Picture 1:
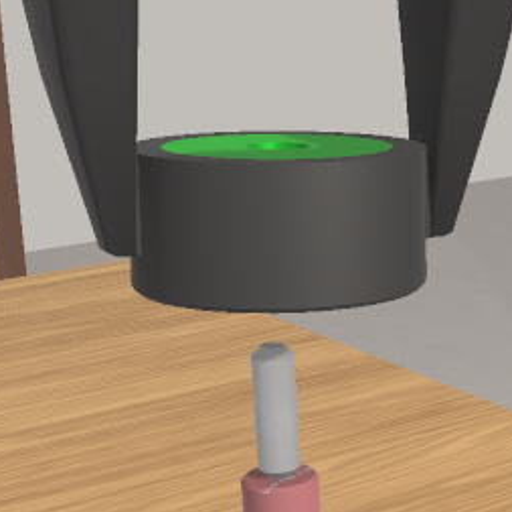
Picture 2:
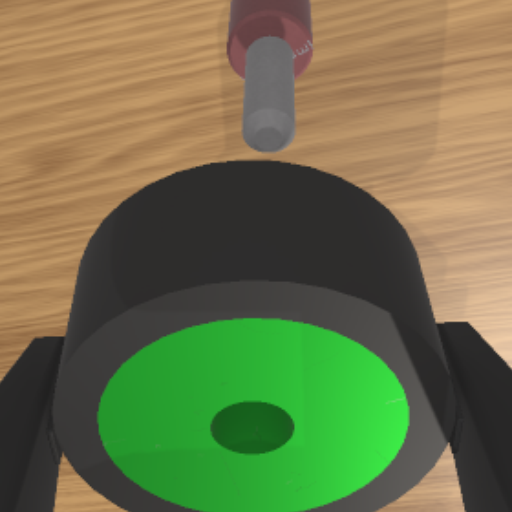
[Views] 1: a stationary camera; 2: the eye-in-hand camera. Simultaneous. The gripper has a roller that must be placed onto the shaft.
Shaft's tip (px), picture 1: [271, 345]
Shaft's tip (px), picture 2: [268, 138]
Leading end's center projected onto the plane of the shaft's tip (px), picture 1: [286, 371]
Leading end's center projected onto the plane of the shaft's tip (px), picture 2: [250, 227]
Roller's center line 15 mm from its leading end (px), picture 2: [250, 384]

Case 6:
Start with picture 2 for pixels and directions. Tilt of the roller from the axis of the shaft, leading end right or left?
Left

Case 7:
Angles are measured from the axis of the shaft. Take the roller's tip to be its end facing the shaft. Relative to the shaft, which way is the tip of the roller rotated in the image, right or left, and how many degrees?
Left, 3 degrees

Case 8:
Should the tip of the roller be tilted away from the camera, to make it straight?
No

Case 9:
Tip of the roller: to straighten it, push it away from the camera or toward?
Toward
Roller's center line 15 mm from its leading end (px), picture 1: [279, 187]
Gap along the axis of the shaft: 14.2 mm
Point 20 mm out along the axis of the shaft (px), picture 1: [264, 227]
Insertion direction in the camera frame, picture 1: [0.01, 0.97, 0.25]
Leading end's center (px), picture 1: [281, 284]
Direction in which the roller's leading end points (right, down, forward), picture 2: [0.02, -0.63, 0.77]
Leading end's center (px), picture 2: [247, 297]

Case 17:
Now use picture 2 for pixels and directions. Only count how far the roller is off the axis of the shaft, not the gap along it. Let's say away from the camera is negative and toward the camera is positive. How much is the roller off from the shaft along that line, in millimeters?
-15.6 mm

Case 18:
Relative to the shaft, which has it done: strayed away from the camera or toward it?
away
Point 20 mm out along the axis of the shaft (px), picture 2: [266, 238]
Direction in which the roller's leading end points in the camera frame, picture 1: [-0.02, 0.98, 0.20]

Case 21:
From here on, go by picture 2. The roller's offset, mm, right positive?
-2.1 mm

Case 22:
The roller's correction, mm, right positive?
2.1 mm
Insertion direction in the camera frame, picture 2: [0.07, -0.66, 0.75]
